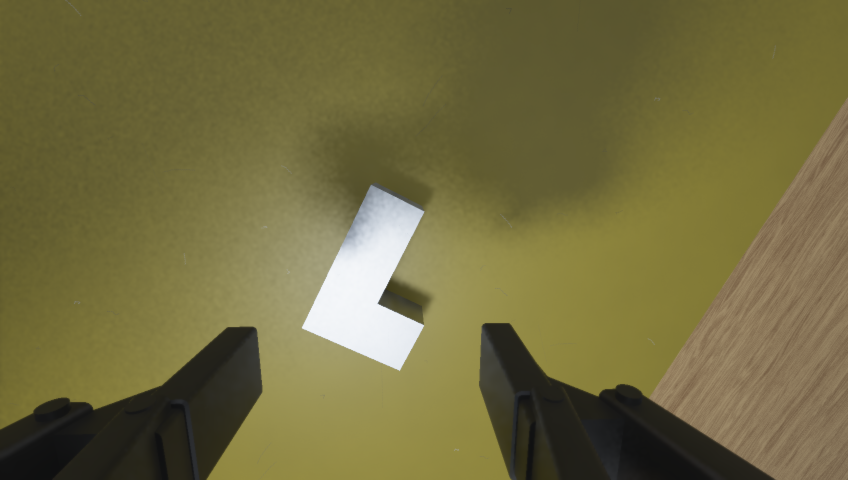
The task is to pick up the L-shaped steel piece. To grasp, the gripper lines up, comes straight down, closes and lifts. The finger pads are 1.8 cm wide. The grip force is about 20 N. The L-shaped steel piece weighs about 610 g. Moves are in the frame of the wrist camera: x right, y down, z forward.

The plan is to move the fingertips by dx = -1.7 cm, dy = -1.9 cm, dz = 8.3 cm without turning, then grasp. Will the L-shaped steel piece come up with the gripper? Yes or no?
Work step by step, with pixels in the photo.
Open fingertips: [301, 270] and [423, 269]
Their height above the table: 1.6 cm
Way in: clear.
The fingers overlap it by 1.0 cm from their tips.
Width at the pads: 4.0 cm
Once gripped, the pads press on it head-on.
Weight: about 610 g
Center of mass: [371, 280], 0.8 cm horizontally from the middle of where it's gripped
The pads can hold that.
Answer: Yes

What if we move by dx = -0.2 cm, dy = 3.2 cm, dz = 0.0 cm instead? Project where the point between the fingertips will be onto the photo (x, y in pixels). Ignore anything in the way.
[364, 469]

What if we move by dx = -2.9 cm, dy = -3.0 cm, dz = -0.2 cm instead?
[267, 256]

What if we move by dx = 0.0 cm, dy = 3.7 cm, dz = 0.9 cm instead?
[375, 466]
